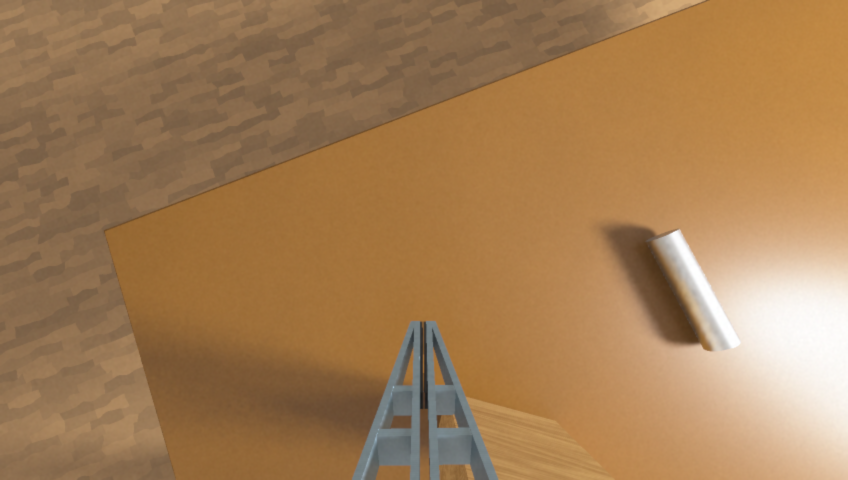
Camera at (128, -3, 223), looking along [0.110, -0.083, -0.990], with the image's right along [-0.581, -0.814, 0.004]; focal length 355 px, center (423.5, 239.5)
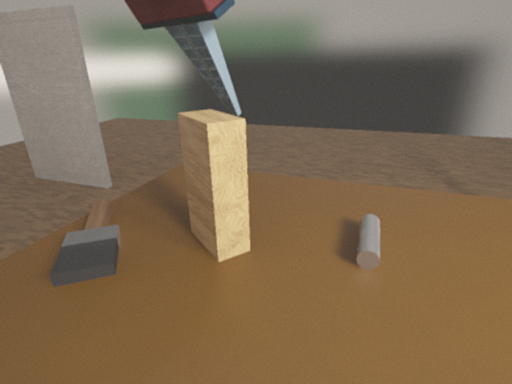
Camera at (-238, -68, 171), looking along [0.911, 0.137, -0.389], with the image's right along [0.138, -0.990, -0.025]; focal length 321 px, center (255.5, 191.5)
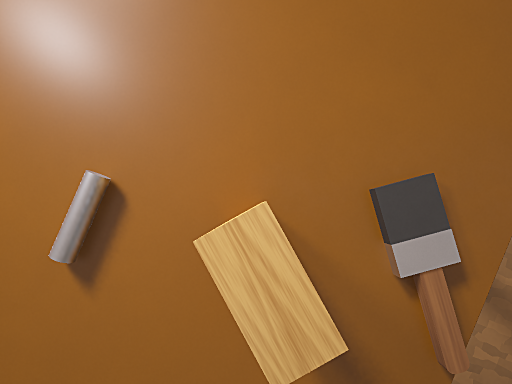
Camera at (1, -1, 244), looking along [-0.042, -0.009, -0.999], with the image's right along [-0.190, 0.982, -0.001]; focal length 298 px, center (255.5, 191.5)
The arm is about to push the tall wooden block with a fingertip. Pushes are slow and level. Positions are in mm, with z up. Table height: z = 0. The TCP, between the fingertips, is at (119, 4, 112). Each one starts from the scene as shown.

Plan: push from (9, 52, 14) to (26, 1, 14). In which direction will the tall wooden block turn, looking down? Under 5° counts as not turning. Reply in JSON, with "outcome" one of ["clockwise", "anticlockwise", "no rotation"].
{"outcome": "anticlockwise"}

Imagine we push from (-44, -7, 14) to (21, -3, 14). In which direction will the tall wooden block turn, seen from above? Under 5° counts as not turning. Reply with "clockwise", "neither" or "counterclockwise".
counterclockwise

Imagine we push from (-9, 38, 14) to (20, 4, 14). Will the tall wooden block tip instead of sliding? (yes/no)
no

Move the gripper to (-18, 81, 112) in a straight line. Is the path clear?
No

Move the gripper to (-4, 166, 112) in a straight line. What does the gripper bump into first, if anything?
Nothing
